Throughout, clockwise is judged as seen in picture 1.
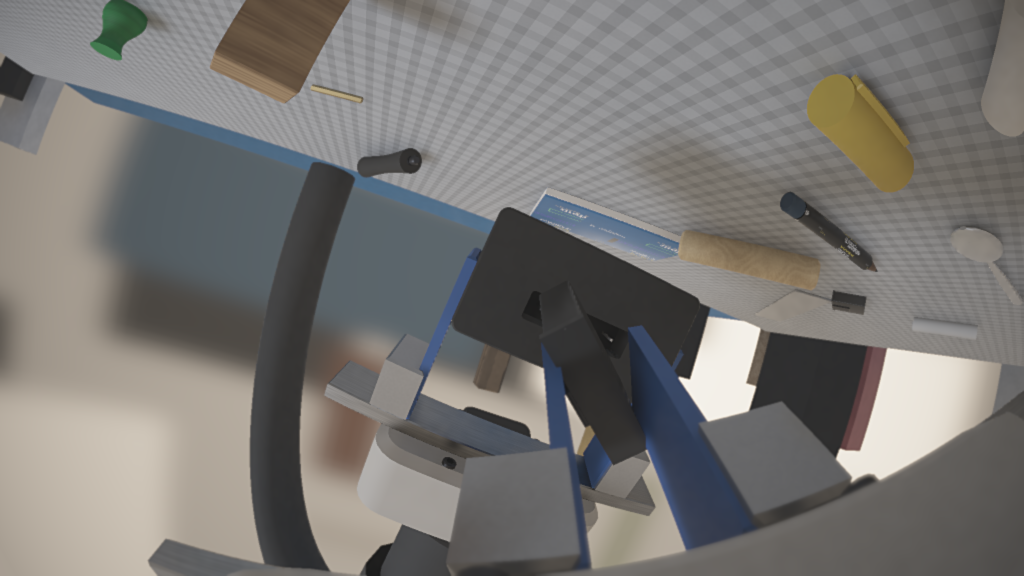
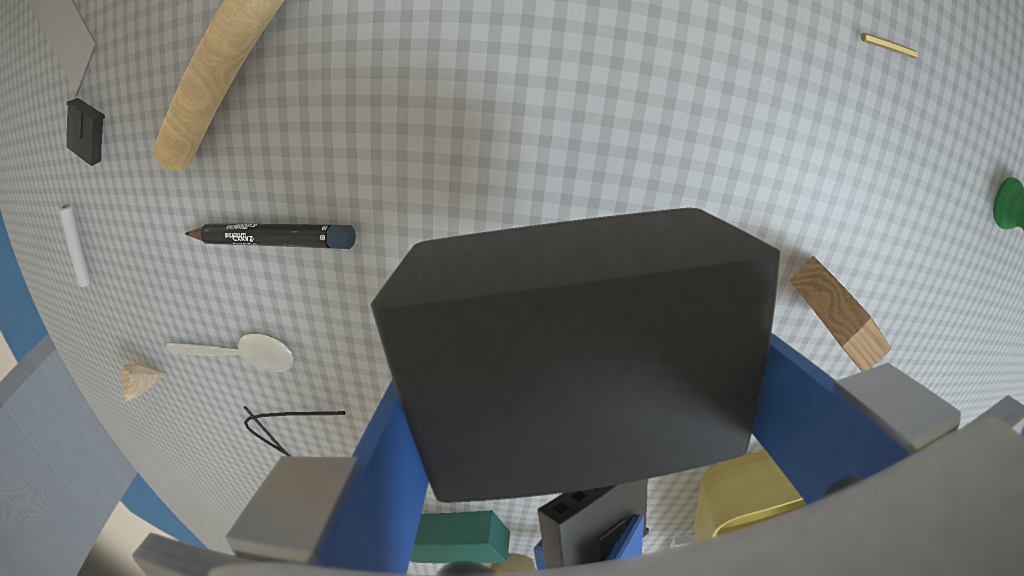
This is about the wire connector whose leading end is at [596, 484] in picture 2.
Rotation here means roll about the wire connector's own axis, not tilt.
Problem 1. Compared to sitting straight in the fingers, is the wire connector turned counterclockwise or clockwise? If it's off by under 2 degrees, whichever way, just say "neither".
counterclockwise

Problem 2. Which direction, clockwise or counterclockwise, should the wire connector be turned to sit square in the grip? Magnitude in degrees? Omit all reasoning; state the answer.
clockwise, 20 degrees
